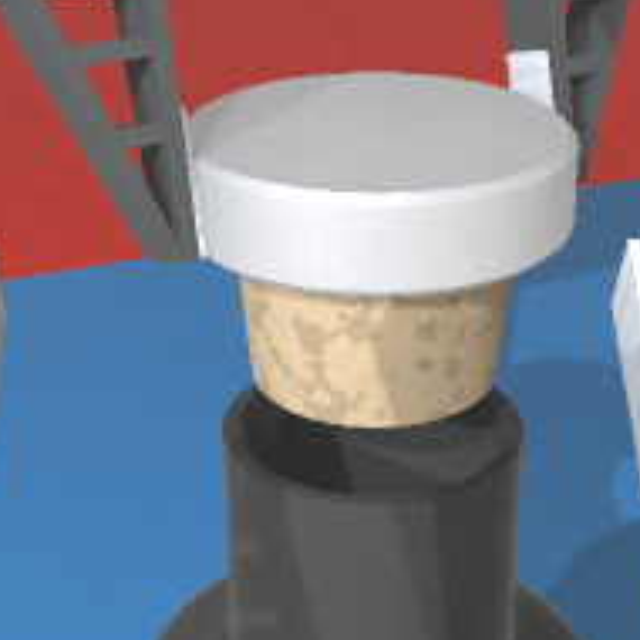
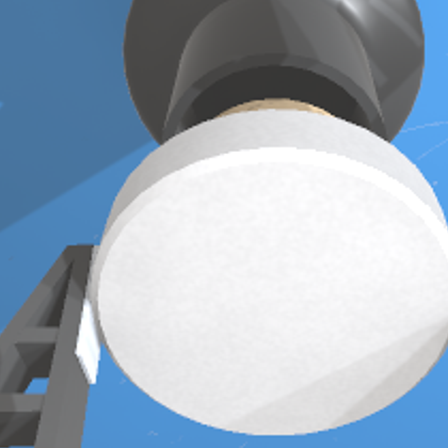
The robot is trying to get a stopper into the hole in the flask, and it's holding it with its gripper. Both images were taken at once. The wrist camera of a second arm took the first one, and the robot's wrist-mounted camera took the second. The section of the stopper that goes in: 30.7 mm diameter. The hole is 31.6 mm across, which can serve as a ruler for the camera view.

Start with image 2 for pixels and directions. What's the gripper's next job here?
It's lined up and straight, so guide it straight in.
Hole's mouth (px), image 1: x=372, y=422
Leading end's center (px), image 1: x=373, y=367
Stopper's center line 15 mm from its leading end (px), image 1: x=374, y=246
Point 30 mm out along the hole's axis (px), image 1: x=374, y=182
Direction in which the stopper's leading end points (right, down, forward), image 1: [0.01, 0.92, 0.40]
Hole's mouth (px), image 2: x=274, y=162
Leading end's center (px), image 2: x=275, y=186
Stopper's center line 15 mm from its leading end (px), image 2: x=275, y=246
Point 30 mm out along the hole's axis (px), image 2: x=275, y=283
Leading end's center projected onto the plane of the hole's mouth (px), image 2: x=274, y=161
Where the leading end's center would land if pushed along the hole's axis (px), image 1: x=373, y=423
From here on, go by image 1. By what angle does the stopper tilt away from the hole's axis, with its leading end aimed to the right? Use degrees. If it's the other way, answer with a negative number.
0
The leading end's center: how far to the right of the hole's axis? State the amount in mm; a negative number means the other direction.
0
